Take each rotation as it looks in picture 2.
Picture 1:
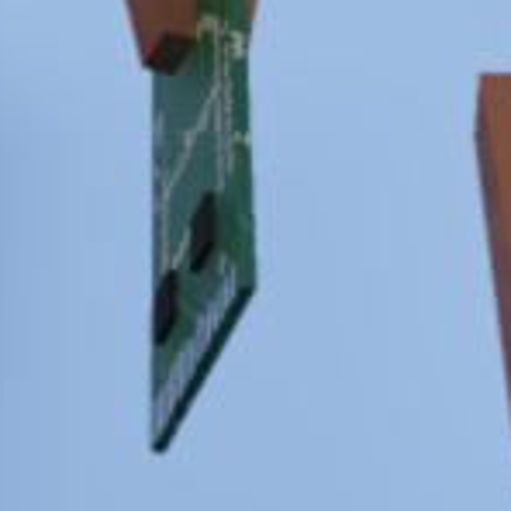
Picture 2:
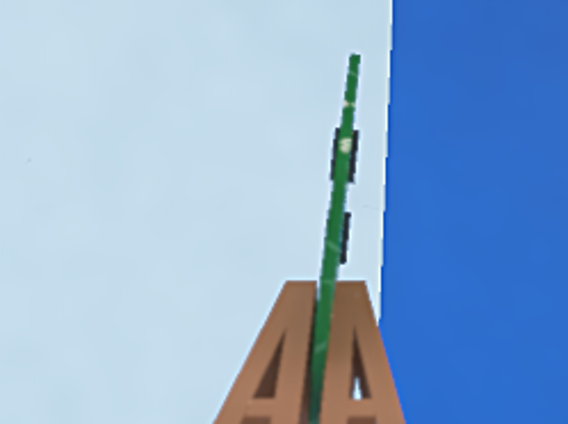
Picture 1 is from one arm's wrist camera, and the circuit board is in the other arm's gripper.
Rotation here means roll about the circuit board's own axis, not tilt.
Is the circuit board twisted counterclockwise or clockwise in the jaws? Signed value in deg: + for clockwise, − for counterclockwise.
7
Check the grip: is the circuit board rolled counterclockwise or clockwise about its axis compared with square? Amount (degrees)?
7° clockwise
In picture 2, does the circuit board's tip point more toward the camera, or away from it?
away
